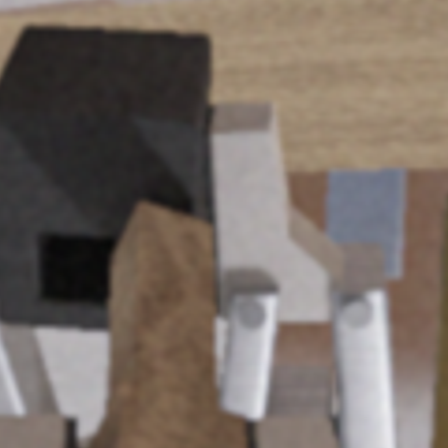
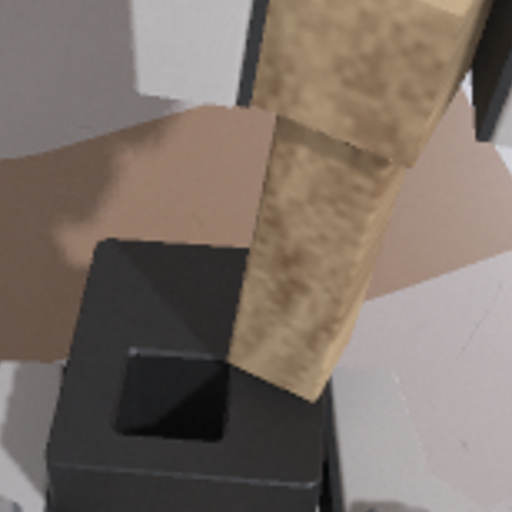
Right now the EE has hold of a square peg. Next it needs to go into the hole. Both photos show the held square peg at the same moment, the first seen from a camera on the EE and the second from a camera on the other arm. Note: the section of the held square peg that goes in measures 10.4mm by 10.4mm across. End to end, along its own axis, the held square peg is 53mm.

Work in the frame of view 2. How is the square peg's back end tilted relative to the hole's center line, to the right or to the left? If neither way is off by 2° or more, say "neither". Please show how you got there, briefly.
Tip at (289, 350)
30 mm back along its center line: (344, 147)
If it were straight, that would be at (309, 127)
The difference has a component of 33.6 px to the right
At about 11.3 px/mm, that's 33.6 / 11.3 = 3.0 mm
Its back end leans asin(3.0 / 30) = 6° that way, so its tip points to the left
Answer: Right
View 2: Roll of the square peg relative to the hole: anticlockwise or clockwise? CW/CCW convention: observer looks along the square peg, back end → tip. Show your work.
Across its tip, its midline runs from (250, 332) to (329, 369)
Matched to the hole, that would run from (246, 344) to (332, 357)
So it's rolled about 21° clockwise
Answer: Clockwise
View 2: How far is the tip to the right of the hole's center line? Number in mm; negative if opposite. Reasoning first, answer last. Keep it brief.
Tip at (289, 350), hole at (173, 393)
Gap along the axis ≈ 1.0 mm
Pushed straight in, it lands at (288, 357)
Its miss has a component of 113.4 px to the right
Scale that way ≈ 9.35 px/mm
Offset = 113.4 / 9.35 = 12.1 mm
Answer: 12.1
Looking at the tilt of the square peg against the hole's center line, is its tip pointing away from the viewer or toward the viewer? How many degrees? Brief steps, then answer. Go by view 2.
If it were straight, the square peg would be seen about 42° from end-on
It's seen about 38° from end-on
Its back end leans 42 - 38 = 4° toward the viewer, so its tip points away from the viewer
Answer: Away, 4°
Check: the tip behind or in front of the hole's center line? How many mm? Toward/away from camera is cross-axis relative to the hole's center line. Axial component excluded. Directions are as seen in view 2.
Behind, 5.8 mm
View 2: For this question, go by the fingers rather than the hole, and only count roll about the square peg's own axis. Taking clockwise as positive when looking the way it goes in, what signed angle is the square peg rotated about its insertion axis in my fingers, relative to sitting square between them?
21°
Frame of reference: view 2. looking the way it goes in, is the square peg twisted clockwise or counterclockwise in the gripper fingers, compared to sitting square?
clockwise
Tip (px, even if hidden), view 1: (162, 241)
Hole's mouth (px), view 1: (76, 271)
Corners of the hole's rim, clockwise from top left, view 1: (34, 233), (116, 239), (117, 307), (38, 301)
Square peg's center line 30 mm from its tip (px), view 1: (160, 397)
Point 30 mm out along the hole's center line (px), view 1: (36, 410)
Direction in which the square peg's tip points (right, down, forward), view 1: [0.02, -0.67, 0.74]
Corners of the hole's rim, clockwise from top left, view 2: (129, 350), (230, 358), (222, 439), (113, 430)
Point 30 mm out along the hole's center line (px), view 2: (170, 172)
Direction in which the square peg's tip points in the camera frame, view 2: [-0.10, 0.64, 0.76]
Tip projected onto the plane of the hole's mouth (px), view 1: (163, 237)
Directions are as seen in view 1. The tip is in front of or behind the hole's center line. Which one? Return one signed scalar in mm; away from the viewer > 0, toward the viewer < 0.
-8.7
